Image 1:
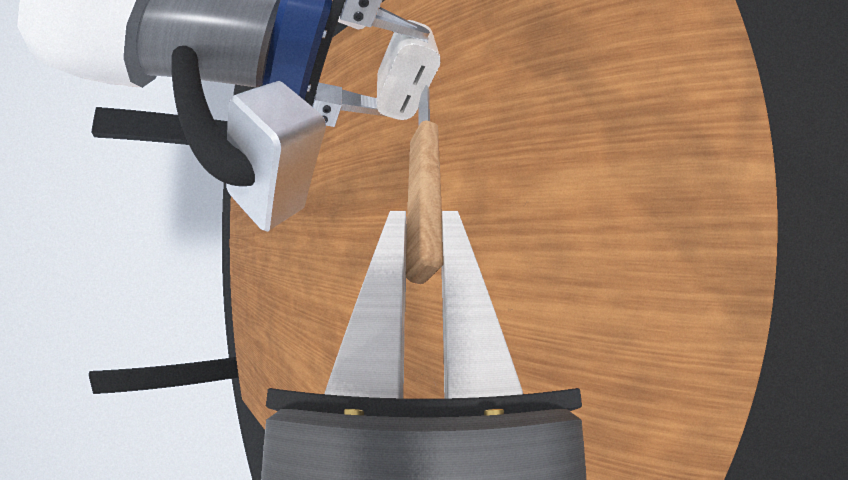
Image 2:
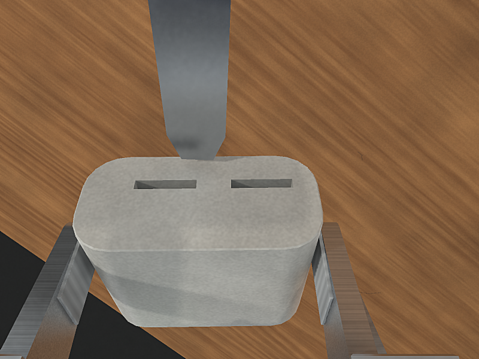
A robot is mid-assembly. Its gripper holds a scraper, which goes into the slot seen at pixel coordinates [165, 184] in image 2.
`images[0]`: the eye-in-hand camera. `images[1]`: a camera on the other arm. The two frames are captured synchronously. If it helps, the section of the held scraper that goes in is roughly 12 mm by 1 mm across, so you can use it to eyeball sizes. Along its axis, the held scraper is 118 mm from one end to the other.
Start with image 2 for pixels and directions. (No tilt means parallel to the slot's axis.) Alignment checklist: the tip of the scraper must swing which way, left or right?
right
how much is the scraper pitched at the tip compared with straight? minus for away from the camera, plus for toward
-4.8°
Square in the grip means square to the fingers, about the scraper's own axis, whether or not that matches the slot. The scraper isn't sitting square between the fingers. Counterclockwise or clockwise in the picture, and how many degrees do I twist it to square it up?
Counterclockwise, 24.0°
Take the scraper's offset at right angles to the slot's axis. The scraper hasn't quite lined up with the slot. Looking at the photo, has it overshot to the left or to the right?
It has overshot to the right.
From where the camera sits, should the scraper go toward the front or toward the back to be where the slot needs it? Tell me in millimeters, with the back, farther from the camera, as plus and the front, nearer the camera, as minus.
-4 mm
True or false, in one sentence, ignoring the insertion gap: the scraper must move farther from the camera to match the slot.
False, it must not move farther from the camera.
